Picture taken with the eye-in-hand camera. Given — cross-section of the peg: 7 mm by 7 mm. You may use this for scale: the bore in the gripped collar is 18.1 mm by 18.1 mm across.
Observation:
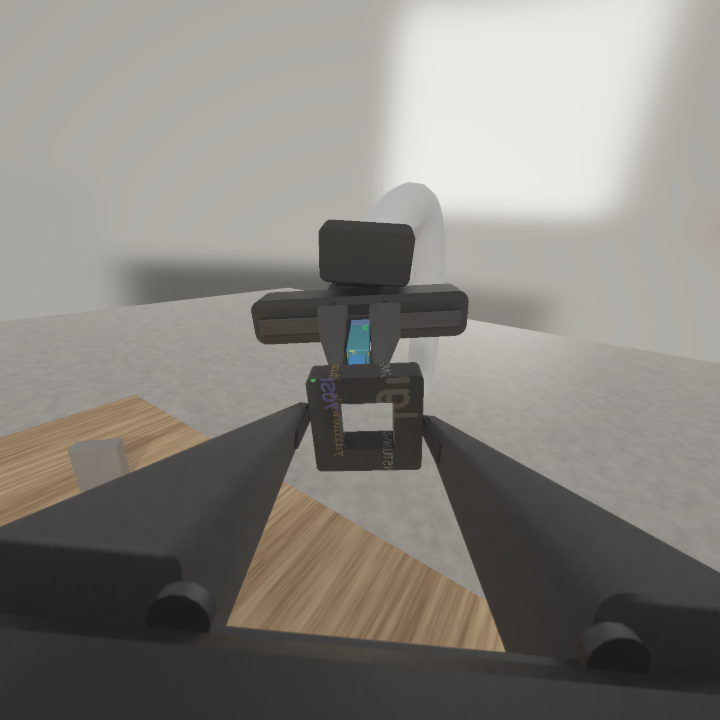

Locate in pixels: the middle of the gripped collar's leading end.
[367, 409]

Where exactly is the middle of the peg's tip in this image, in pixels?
[355, 398]

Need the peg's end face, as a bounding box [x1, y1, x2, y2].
[349, 393, 360, 403]

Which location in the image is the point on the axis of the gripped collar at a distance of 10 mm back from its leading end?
[366, 426]

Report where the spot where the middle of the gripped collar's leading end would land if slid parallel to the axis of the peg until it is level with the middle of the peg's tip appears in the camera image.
[367, 398]

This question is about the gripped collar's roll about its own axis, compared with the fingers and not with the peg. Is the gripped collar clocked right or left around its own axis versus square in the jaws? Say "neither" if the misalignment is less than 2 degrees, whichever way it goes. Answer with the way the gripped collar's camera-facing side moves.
Left

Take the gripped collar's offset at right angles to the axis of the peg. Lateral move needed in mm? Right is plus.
-4.6 mm

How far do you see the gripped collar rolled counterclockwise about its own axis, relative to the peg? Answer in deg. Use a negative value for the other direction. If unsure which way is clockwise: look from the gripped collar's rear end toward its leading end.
0

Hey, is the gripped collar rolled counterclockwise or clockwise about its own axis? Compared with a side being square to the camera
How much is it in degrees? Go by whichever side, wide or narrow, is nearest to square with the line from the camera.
Counterclockwise, 3 degrees
